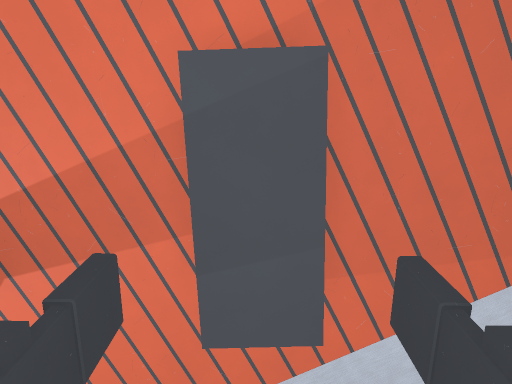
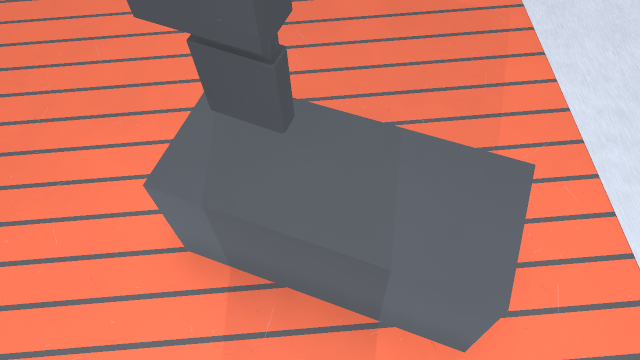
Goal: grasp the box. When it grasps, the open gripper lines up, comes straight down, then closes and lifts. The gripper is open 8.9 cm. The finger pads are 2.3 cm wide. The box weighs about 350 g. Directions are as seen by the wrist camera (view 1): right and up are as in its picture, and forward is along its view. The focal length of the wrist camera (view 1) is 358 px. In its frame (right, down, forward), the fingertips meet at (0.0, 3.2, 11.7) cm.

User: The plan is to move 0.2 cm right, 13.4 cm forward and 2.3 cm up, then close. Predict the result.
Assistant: It's held firmly, and lifts cleanly.

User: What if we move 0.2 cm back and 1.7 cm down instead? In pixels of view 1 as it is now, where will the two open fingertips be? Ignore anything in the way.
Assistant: (118, 342) and (395, 345)

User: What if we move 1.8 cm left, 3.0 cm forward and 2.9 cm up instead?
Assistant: (104, 197) and (321, 199)
